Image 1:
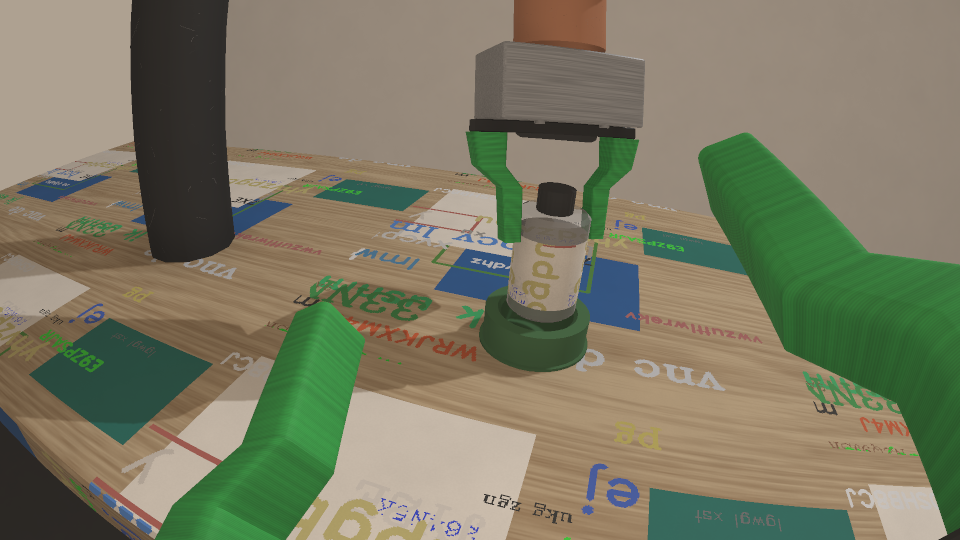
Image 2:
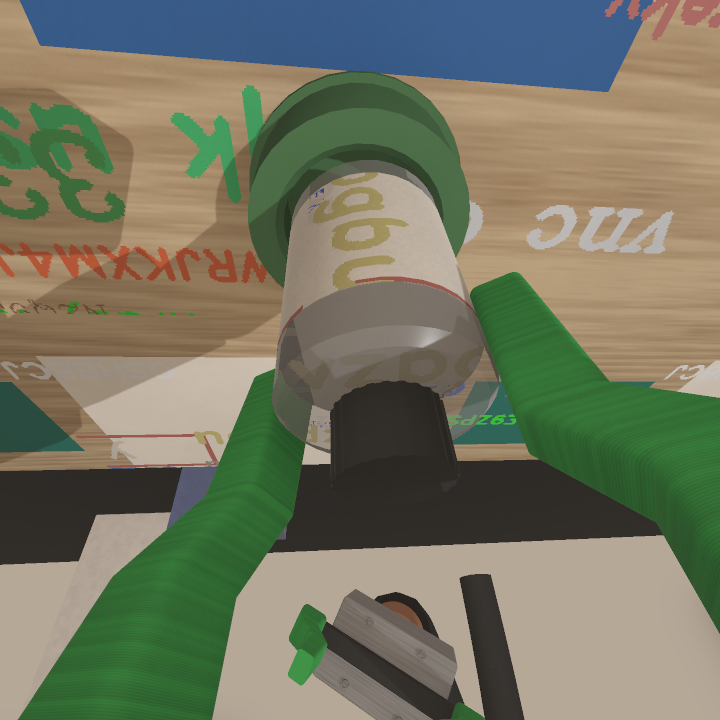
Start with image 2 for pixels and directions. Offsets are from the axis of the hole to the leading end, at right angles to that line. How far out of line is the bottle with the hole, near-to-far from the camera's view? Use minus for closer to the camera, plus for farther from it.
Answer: -1.0 mm

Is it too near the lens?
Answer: Yes

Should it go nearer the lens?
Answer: No

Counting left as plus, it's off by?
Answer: -1.2 mm
